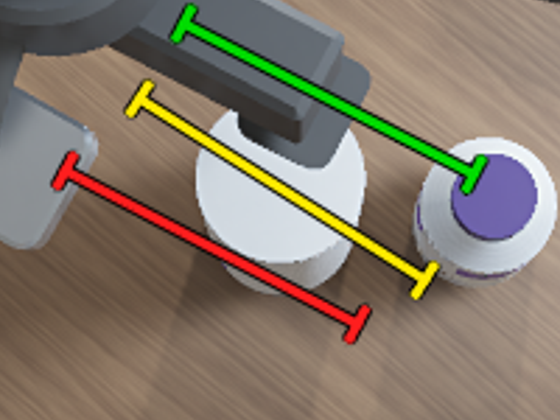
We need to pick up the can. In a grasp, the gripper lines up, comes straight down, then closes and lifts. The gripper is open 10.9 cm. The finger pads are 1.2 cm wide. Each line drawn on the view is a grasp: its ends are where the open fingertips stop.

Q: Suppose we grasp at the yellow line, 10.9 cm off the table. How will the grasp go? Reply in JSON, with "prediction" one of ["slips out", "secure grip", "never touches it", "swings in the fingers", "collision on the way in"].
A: {"prediction": "secure grip"}
